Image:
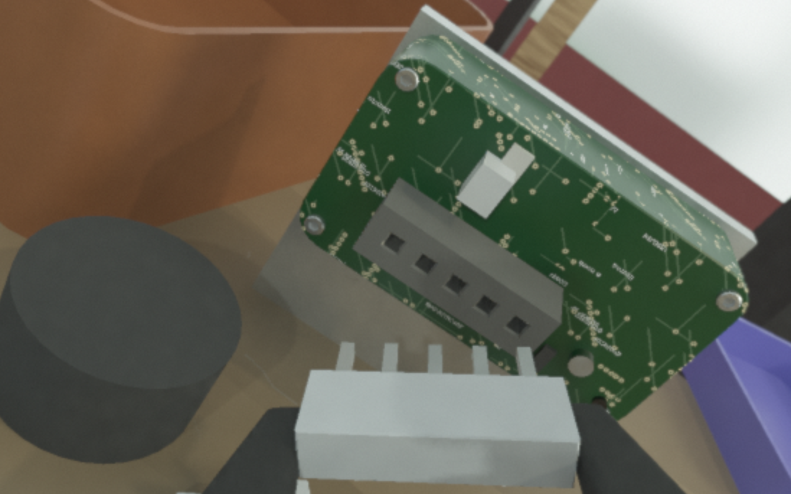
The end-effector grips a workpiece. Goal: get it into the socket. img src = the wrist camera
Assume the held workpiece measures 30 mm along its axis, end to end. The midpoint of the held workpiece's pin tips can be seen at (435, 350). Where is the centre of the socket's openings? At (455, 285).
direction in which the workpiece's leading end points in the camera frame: [0.06, -0.42, 0.91]
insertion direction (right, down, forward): [0.24, -0.46, 0.85]
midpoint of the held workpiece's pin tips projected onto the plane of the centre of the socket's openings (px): (456, 281)
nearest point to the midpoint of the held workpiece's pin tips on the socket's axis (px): (433, 355)
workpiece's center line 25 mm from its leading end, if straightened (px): (405, 443)
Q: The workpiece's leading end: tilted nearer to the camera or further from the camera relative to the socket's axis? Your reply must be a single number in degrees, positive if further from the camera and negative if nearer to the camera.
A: 6
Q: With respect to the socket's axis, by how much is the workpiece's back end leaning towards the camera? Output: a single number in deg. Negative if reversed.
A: 6
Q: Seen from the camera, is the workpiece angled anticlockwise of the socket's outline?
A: Yes
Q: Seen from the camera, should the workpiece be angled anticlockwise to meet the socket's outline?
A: No
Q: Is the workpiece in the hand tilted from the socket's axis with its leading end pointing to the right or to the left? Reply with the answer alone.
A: left
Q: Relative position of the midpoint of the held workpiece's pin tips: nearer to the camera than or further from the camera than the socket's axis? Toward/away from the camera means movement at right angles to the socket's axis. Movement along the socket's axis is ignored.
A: nearer
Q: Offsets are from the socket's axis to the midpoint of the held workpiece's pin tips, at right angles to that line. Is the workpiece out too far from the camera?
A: No
